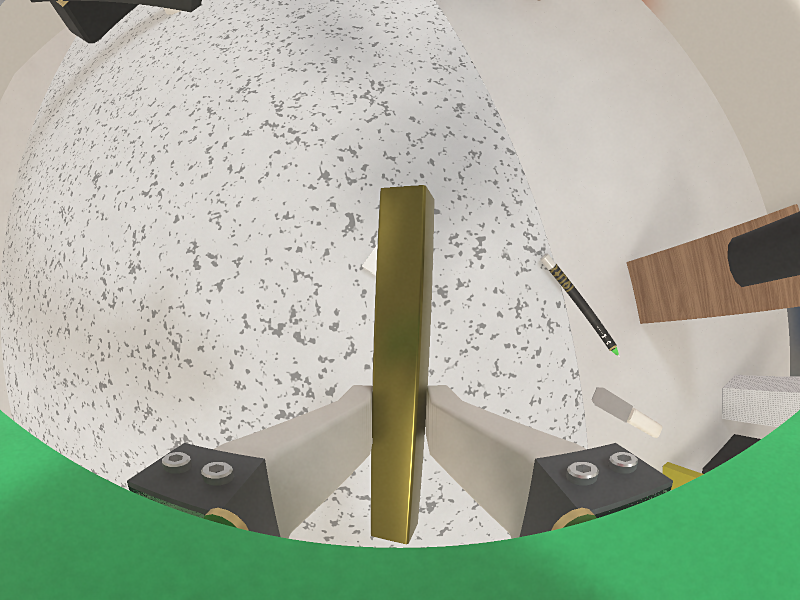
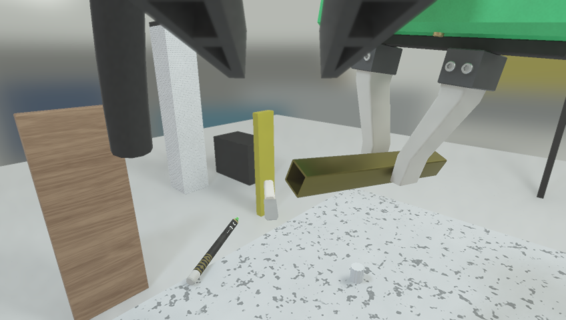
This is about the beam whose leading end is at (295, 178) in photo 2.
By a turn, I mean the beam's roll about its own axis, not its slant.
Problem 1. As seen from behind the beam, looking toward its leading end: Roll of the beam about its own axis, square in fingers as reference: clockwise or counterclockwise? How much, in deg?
counterclockwise, 17 degrees
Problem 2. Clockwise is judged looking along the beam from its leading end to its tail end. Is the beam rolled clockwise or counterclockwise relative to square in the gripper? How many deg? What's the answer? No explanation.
clockwise, 17 degrees
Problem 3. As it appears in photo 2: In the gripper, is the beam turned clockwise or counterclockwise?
clockwise
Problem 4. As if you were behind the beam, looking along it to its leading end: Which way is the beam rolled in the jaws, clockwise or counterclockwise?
counterclockwise
